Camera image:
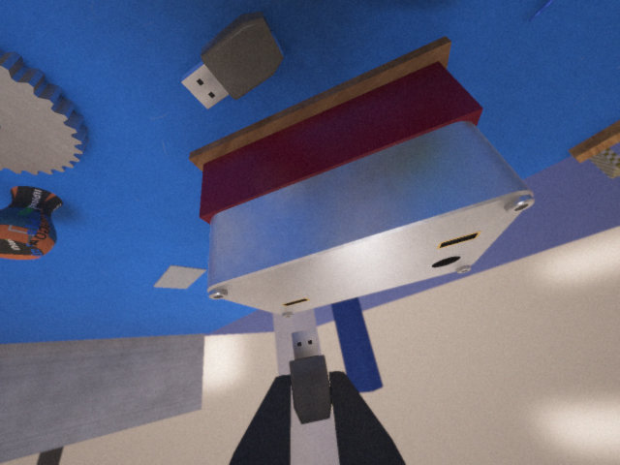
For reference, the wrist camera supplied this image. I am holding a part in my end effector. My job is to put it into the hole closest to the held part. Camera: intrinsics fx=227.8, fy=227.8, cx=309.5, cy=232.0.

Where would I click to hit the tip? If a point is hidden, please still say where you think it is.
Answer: (303, 331)
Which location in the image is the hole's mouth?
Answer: (295, 302)
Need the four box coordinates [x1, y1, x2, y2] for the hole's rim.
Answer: [282, 298, 308, 305]
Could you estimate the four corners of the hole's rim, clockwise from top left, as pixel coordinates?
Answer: (282, 304), (305, 298), (308, 300), (286, 305)
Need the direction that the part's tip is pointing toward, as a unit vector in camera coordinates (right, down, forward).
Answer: [-0.16, -0.86, 0.48]
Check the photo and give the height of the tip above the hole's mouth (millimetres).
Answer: 14.1
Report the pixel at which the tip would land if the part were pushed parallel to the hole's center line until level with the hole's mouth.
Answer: (298, 303)
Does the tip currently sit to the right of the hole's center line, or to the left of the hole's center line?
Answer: right
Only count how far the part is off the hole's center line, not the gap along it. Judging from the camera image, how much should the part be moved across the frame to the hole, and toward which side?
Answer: 1.6 mm toward the left
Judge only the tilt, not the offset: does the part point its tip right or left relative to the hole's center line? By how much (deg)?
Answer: 1° right
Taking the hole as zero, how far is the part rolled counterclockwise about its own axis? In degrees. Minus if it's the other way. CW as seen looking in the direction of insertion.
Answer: -19
